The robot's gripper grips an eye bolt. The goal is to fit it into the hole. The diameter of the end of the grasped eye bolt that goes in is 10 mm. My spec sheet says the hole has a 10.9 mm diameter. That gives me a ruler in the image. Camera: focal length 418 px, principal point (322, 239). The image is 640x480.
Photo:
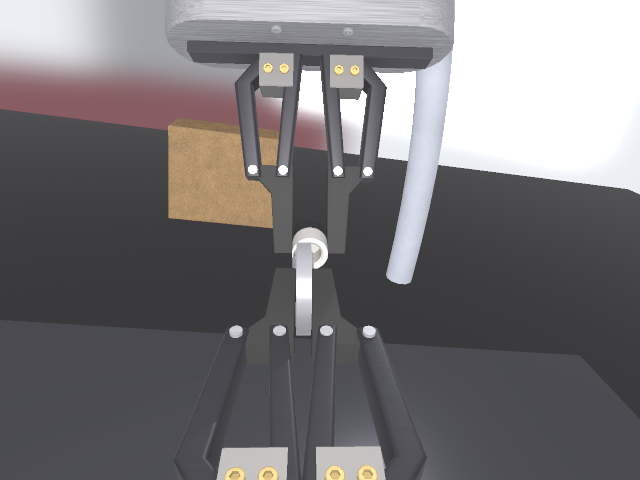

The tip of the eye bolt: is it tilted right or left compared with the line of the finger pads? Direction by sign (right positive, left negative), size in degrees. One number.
-1

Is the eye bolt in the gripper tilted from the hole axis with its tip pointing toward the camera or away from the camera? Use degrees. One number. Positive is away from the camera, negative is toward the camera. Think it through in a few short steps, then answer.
Tip at (303, 255)
30 mm back along its center line: (303, 289)
If it were straight, that would be at (302, 289)
The difference has a component of 0.1 px away from the camera
At about 2.04 px/mm, that's 0.1 / 2.04 = 0.0 mm
Its tail end leans asin(0.0 / 30) = 0° that way
Answer: 0

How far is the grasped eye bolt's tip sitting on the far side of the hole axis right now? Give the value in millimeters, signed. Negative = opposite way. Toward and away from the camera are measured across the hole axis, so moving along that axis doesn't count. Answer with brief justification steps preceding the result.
Tip at (303, 255), hole at (310, 254)
Gap along the axis ≈ 1.3 mm
Pushed straight in, it lands at (303, 254)
Its miss has a component of 0.7 px toward the camera
Scale that way ≈ 1.83 px/mm
Offset = 0.7 / 1.83 = 0.4 mm
Answer: -0.4
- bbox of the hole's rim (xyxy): [298, 244, 321, 264]
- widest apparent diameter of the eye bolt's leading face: 20 px
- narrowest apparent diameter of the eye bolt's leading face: 18 px
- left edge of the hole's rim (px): (298, 254)
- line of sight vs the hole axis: 28°
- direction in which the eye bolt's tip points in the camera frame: [-0.05, -0.44, 0.90]
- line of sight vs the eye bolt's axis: 28°
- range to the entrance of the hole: 20.1 cm
